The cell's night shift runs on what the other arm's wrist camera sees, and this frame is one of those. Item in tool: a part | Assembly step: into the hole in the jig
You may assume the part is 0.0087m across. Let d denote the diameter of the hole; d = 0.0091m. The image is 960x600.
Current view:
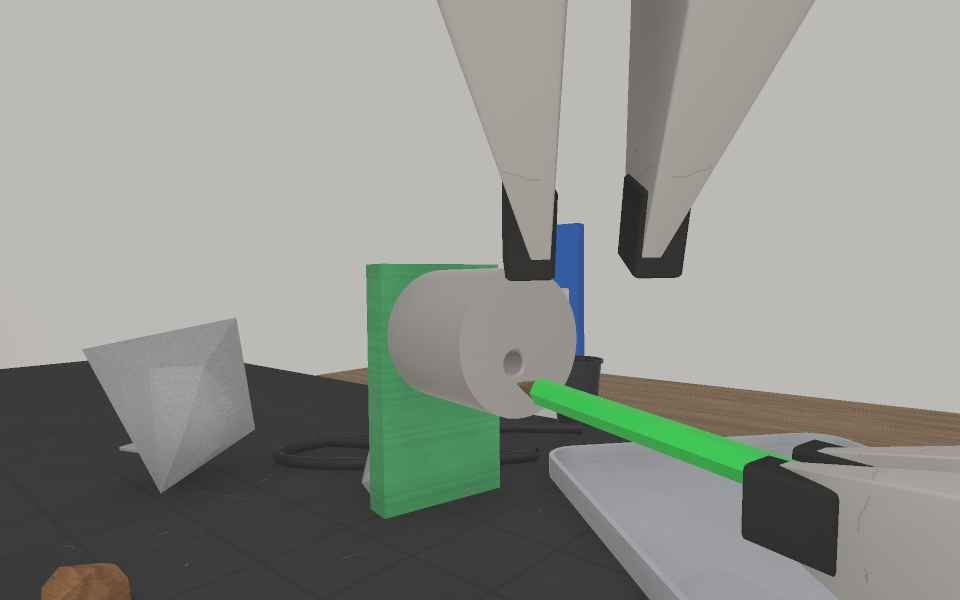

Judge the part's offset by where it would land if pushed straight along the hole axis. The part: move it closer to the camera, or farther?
Farther
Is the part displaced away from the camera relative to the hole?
No
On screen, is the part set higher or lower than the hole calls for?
lower
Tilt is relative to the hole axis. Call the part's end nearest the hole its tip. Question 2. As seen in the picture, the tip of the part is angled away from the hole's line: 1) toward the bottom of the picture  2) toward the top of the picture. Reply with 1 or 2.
2
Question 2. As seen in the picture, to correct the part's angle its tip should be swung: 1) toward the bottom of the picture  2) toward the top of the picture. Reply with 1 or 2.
1
